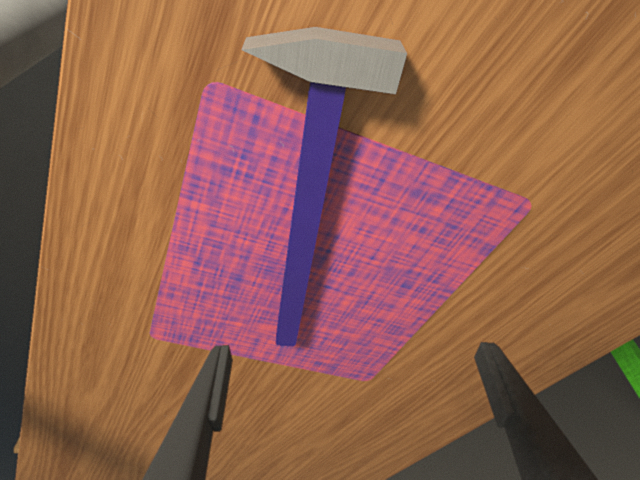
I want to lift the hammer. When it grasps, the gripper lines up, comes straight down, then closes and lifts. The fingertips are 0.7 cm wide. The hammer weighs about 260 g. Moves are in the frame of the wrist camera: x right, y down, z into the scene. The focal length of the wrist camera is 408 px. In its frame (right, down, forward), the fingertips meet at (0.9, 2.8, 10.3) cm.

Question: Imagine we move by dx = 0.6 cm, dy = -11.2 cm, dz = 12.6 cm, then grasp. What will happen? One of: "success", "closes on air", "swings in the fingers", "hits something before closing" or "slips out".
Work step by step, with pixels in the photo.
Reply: Open fingertips: (290, 90) and (400, 90)
Their height above the table: 0.6 cm
Way in: clear.
The fingers overlap it by 1.0 cm from their tips.
Width at the pads: 4.3 cm
Once gripped, the pads press on it head-on.
Weight: about 260 g
Center of mass: (329, 99), 0.3 cm horizontally from the middle of where it's gripped
The pads can hold that.
Answer: success
